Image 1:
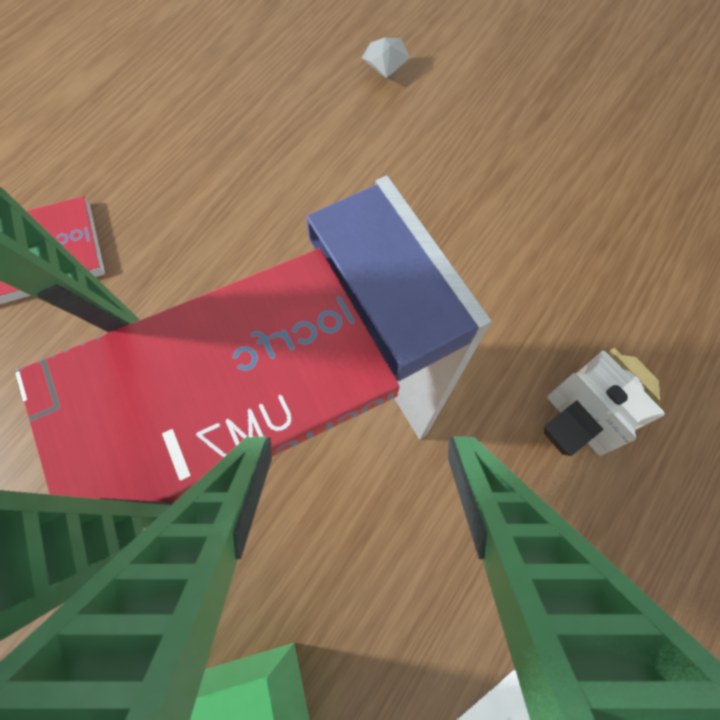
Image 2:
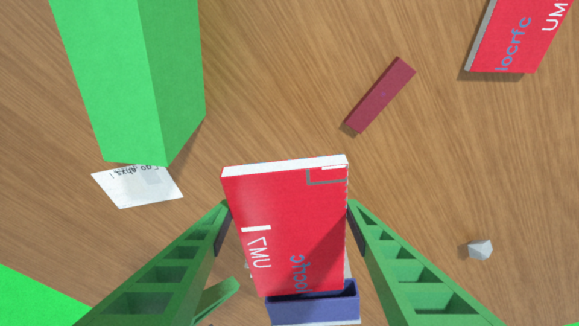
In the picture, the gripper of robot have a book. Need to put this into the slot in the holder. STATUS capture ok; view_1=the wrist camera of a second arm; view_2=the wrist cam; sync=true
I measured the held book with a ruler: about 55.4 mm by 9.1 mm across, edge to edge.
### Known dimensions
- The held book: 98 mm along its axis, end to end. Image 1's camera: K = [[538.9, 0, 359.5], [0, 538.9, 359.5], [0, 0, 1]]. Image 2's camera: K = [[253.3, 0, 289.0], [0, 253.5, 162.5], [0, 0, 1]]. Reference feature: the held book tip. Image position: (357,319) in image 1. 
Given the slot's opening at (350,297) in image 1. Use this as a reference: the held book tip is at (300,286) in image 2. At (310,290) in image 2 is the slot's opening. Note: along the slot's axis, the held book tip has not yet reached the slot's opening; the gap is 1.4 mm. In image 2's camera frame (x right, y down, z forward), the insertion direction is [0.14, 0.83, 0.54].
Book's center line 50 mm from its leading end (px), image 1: (207,385)
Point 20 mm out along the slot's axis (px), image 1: (294,325)
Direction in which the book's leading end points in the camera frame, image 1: [0.89, -0.41, 0.21]
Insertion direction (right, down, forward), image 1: [0.87, -0.45, 0.20]
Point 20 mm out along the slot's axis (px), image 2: (307,272)
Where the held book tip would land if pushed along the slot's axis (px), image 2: (300,287)
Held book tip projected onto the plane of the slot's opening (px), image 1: (360,317)
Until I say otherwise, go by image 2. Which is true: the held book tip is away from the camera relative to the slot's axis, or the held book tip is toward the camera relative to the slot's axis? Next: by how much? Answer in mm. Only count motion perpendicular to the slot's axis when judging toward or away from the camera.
Away, 3.5 mm
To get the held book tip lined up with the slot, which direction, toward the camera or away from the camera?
Toward
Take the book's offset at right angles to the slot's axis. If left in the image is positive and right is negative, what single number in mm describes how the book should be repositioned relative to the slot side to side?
-6.2 mm
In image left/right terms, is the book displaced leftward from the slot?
Yes
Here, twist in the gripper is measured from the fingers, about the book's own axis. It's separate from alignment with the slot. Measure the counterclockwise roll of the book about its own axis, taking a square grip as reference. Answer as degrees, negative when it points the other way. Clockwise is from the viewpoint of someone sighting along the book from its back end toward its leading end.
2
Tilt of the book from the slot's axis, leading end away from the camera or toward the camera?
Away
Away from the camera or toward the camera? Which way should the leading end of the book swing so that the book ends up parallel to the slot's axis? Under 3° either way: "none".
none
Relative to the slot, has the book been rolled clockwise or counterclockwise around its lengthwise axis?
Counterclockwise
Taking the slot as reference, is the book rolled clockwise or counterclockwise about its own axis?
Counterclockwise
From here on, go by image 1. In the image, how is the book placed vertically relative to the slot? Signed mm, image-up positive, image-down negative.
-7.1 mm
